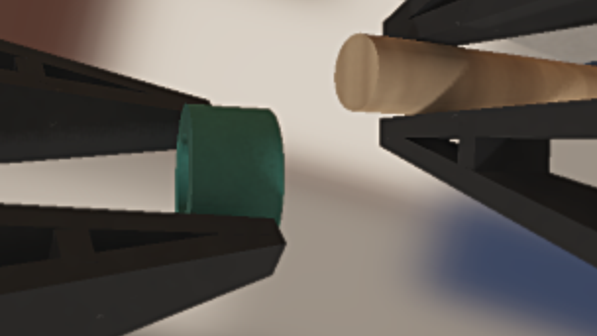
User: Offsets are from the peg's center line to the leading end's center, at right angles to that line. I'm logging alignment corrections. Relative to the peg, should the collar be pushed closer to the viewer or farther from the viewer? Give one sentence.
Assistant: It should be pushed closer to the viewer.

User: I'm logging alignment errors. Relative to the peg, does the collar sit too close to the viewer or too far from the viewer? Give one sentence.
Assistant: It sits too far from the viewer.

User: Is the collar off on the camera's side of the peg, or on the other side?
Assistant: the other side

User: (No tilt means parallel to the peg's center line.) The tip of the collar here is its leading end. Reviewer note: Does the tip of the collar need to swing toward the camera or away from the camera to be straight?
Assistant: The tip needs to swing 14° away from the camera.

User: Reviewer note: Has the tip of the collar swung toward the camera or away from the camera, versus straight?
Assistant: The tip has swung 14° toward the camera.

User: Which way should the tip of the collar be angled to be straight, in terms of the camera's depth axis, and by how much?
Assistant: Away from the camera, 14°

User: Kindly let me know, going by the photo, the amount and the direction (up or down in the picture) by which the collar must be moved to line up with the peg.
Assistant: Up, 14.3 mm

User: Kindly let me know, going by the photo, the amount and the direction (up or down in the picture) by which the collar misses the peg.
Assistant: Down, 14.3 mm
